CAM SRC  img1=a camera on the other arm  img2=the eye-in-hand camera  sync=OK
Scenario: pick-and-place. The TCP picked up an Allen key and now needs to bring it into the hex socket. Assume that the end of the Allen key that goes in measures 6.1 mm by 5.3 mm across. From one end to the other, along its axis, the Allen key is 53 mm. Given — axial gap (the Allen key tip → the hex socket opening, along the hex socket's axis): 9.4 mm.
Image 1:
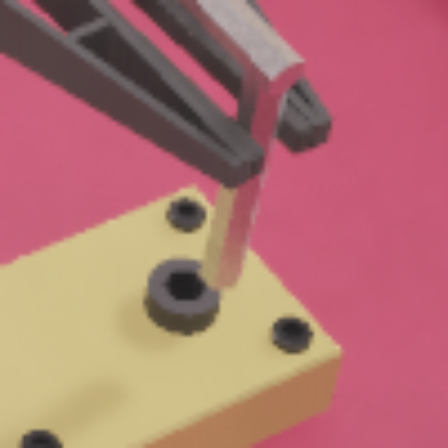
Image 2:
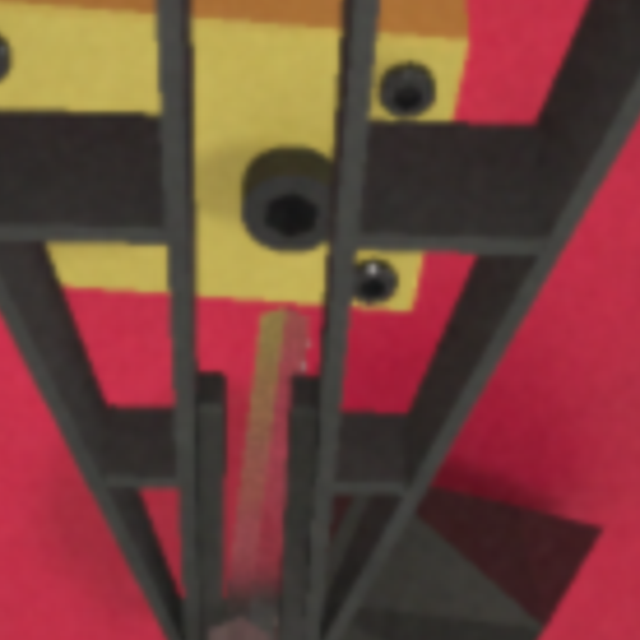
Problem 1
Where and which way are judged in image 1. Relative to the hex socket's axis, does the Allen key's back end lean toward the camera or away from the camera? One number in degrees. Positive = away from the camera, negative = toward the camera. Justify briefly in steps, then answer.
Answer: Tip at (220, 275)
50 mm back along its center line: (271, 61)
If it were straight, that would be at (269, 23)
The difference has a component of 34.6 px toward the camera
At about 5.37 px/mm, that's 34.6 / 5.37 = 6.4 mm
Its back end leans asin(6.4 / 50) = 7° that way, so its tip points away from the camera
Answer: -7
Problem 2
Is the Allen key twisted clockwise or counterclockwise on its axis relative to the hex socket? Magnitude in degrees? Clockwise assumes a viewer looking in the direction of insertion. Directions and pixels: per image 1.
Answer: Counterclockwise, 3°
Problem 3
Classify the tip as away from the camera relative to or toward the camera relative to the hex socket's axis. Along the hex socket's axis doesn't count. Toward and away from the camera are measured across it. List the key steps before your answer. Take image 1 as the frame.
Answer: Image 1: tip at (220, 275), hex socket at (184, 285)
Image 2: tip at (285, 322), hex socket at (291, 215)
Let g be the gap along the axis, d the offset away from image 1's camera, and s the offset to the right in image 1
s ≈ 4.7 mm
In image 1 it looks 2.5 mm out along the axis: 0.65 g + 0.76 d - 0.01 s = 2.5
In image 2 it looks 11.2 mm out along the axis: 0.66 g - 0.5 d + 0.56 s = 11.2
Solving: g = 9.4 mm, d = -4.7 mm
Answer: Toward
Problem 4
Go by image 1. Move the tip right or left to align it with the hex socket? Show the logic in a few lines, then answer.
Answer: Tip at (220, 275), hex socket at (184, 285)
Gap along the axis ≈ 9.4 mm
Pushed straight in, it lands at (212, 316)
Its miss has a component of 32.5 px right
Scale that way ≈ 6.96 px/mm
Offset = 32.5 / 6.96 = 4.7 mm
Answer: Left
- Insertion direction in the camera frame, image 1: [0.02, 0.73, 0.69]
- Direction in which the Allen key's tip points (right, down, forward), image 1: [0.04, 0.63, 0.77]
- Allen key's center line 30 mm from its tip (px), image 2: (258, 557)
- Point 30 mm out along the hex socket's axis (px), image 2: (288, 424)
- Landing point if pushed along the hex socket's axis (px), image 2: (286, 261)
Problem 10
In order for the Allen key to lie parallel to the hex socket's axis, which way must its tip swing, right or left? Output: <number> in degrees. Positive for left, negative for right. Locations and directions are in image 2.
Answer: 5
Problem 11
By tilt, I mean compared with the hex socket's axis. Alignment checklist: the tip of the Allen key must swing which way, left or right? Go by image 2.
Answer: left
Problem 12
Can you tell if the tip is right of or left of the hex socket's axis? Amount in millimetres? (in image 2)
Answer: Left, 0.5 mm
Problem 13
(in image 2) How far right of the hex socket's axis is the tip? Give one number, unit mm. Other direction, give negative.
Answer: -0.5
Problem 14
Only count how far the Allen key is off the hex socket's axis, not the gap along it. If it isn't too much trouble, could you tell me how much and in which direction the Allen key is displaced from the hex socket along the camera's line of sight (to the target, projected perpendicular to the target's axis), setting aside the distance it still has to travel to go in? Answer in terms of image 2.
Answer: 6.7 mm away from the camera
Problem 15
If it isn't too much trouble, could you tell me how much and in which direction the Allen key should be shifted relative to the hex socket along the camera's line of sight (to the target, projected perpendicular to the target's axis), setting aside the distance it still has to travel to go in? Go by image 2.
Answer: 6.7 mm toward the camera
